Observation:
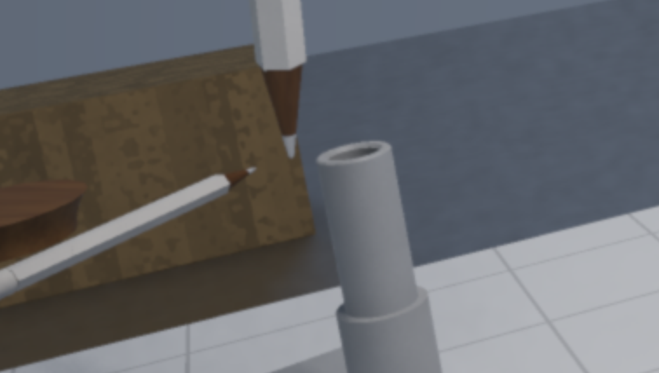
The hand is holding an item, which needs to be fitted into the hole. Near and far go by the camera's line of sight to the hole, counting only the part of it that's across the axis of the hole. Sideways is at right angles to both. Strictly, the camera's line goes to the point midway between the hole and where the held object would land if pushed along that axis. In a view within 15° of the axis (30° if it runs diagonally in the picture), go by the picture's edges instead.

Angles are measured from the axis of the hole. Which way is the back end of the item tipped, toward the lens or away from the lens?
Toward the lens

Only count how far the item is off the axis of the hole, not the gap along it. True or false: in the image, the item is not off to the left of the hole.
False

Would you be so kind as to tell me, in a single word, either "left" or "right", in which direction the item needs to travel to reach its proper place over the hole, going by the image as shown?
right

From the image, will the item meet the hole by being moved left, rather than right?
No

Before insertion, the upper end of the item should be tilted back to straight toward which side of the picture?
Left

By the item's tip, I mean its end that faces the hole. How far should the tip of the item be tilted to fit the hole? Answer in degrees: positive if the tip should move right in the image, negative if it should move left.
+5°
